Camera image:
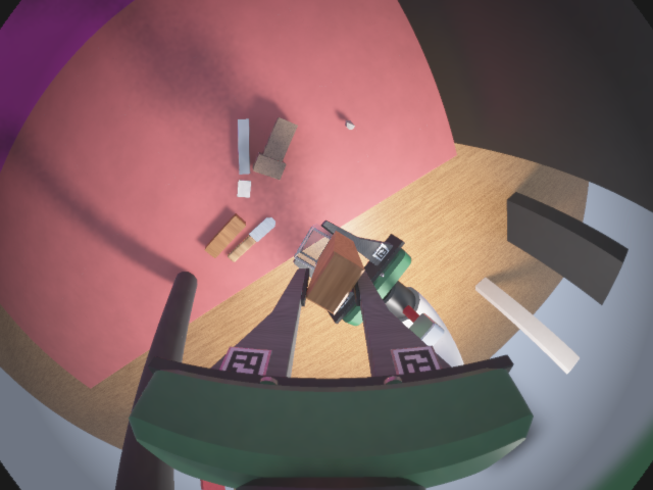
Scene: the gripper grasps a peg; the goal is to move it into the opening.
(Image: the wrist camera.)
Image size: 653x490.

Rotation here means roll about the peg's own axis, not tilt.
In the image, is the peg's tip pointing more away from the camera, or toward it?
away

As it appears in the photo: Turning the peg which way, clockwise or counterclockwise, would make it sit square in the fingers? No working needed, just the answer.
counterclockwise

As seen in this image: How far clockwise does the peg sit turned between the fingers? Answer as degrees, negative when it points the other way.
32
